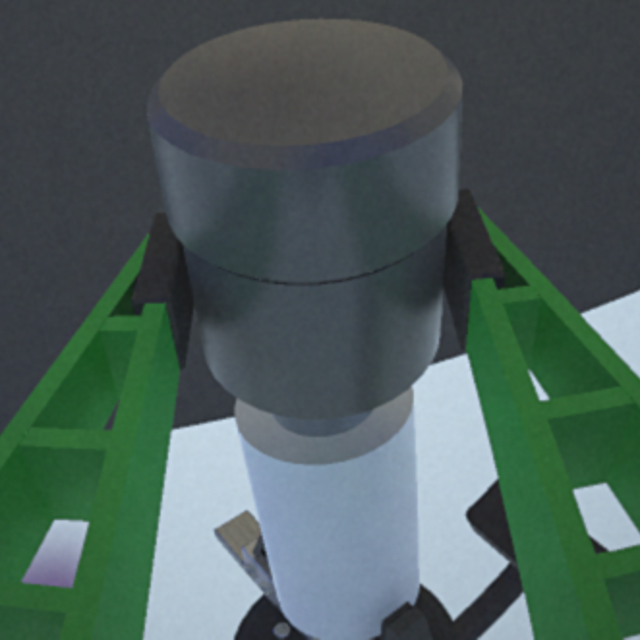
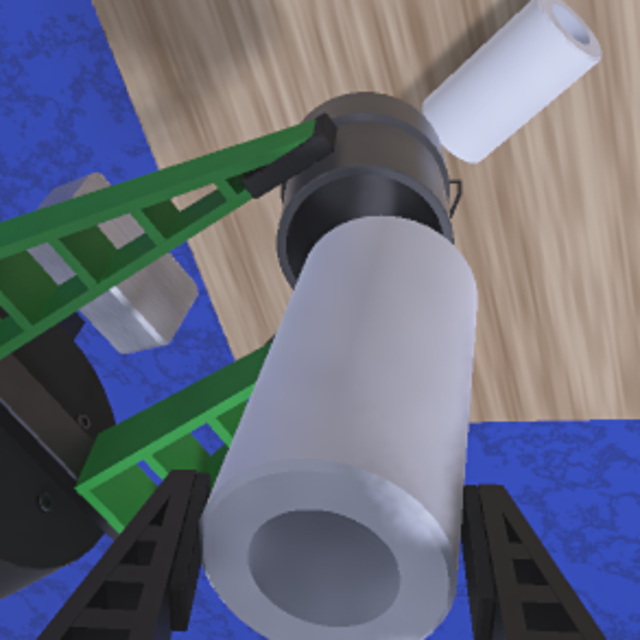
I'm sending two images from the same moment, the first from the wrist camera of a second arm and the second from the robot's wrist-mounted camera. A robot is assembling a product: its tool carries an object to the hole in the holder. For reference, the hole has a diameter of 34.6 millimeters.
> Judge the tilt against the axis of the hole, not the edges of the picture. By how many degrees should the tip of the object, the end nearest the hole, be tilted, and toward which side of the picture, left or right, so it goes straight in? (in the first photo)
3° to the right
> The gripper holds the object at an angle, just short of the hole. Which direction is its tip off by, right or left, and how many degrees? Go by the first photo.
Left, 3 degrees
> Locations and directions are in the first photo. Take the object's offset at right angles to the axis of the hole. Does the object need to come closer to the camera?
Yes.
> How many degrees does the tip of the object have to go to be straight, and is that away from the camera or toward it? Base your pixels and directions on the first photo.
8°, toward the camera
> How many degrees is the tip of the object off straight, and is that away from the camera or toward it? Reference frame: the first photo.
8°, away from the camera
